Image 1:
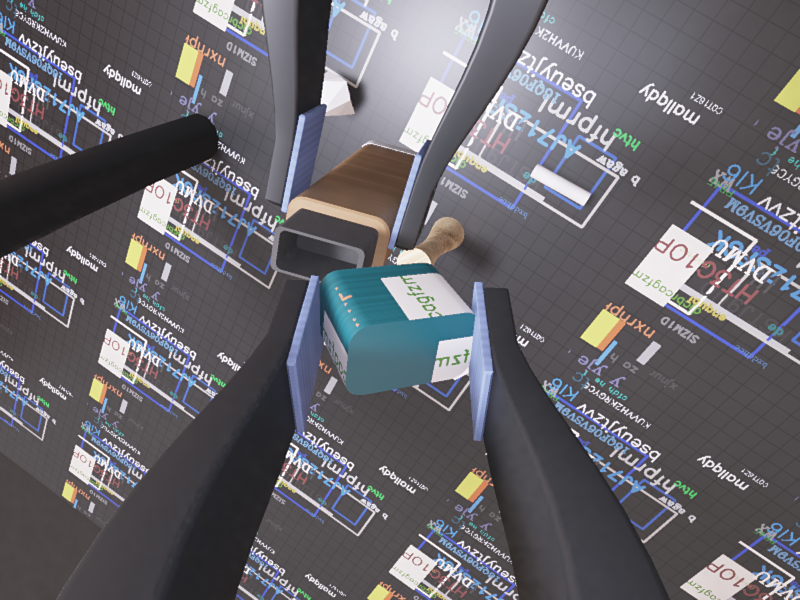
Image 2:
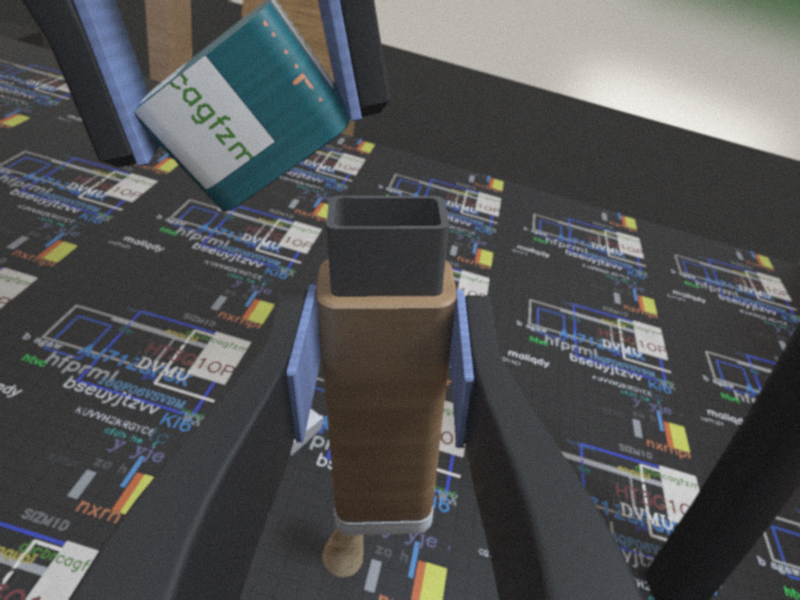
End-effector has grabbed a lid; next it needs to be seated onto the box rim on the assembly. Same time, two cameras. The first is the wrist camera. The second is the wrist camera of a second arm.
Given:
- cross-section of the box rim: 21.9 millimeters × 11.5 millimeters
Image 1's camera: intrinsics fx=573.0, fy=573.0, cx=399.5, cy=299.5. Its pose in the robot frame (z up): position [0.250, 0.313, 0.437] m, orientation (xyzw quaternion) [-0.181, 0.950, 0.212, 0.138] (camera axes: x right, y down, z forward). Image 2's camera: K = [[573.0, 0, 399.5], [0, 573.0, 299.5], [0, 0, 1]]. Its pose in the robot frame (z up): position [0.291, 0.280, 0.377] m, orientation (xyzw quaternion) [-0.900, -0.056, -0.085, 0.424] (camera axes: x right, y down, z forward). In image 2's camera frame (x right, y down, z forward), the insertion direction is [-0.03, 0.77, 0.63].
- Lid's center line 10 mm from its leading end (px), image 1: [394, 324]
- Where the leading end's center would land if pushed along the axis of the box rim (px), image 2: [292, 212]
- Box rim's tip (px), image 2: [387, 211]
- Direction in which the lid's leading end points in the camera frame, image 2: [0.54, 0.66, 0.52]

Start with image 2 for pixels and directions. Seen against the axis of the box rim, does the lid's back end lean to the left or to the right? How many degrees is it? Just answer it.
34° left
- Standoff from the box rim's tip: 11 mm

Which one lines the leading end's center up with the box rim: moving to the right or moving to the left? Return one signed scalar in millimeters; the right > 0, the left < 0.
17
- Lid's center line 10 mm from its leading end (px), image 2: [246, 107]
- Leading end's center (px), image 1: [377, 298]
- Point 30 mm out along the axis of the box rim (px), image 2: [389, 38]
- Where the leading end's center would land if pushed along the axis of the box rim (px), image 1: [387, 279]
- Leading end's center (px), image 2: [286, 156]
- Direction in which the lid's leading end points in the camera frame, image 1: [-0.38, -0.53, 0.76]
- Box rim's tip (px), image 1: [316, 259]
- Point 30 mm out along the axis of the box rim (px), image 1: [267, 316]

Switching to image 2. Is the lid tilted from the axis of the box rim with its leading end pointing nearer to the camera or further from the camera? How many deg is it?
5° nearer

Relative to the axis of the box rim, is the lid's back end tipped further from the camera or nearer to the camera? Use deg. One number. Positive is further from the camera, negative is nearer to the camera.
5

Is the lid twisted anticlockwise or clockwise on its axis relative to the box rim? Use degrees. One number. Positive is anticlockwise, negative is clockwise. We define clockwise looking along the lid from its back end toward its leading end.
6

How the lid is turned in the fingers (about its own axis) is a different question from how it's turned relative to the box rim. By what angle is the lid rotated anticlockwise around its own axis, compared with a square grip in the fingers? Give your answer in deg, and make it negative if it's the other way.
-6

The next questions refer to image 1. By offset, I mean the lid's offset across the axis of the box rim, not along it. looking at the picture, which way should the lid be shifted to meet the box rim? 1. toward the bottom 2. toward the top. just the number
2
